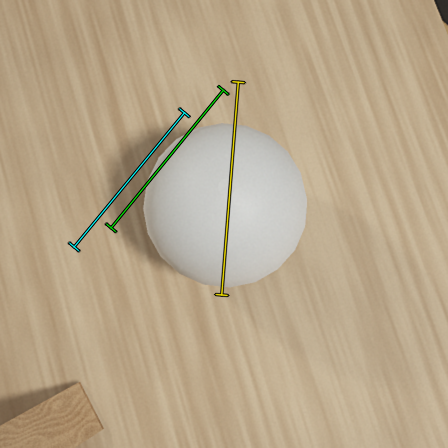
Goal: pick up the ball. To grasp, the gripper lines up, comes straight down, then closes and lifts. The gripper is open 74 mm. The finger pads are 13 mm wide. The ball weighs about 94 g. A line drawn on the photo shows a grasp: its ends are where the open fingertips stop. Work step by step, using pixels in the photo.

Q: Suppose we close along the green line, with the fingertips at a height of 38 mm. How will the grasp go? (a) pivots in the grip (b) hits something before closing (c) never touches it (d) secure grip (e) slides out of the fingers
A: Open fingertips: [111, 227] and [223, 90]
Way in: clear.
The fingers overlap it by 18 mm from their tips.
They meet a corner or a slope.
That's too steep for friction to hold.
Answer: e
